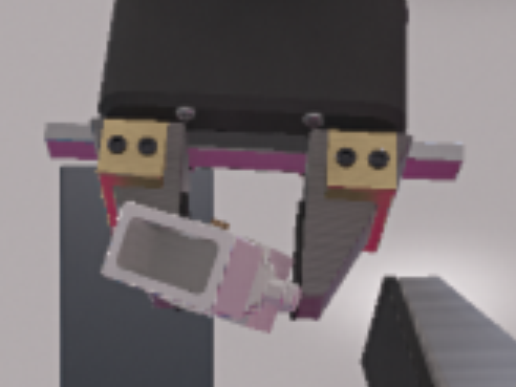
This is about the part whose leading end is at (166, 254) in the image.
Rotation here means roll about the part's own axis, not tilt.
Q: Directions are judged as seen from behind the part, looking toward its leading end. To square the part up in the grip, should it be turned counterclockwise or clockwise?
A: Clockwise
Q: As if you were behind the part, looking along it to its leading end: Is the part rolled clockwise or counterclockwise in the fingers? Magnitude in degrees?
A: 15° counterclockwise
